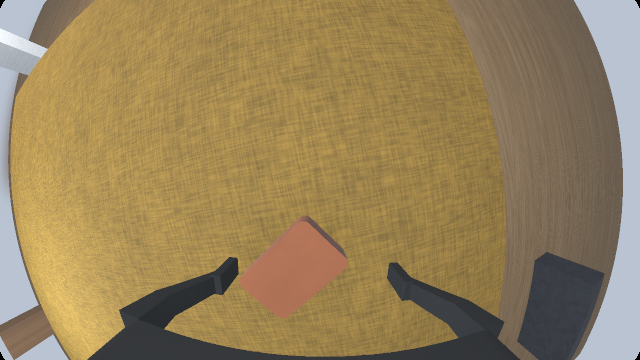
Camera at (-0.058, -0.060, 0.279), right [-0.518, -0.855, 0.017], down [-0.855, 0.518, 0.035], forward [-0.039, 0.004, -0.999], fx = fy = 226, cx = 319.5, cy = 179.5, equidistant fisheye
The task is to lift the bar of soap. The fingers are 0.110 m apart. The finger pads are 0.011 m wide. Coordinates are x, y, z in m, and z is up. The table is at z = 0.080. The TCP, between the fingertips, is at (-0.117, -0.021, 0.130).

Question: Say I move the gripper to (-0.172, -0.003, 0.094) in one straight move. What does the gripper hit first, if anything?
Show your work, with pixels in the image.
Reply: Path of the gripper's tip: (312, 271) to (327, 307)
Height above the table: 0.050 m to 0.014 m
After 0.048 m, a finger hits the bar of soap at (254, 297).
Answer: The bar of soap

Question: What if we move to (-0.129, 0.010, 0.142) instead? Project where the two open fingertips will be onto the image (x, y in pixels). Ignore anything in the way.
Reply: (212, 300) and (361, 311)
